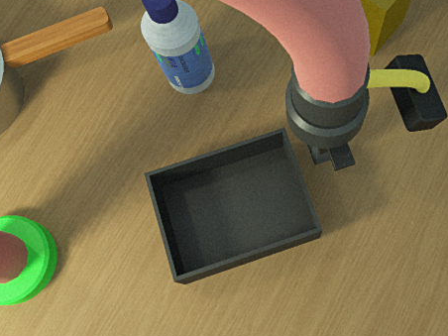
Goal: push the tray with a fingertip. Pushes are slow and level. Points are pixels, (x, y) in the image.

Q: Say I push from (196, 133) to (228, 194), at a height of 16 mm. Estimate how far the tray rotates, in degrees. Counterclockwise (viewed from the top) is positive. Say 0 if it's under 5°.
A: 0
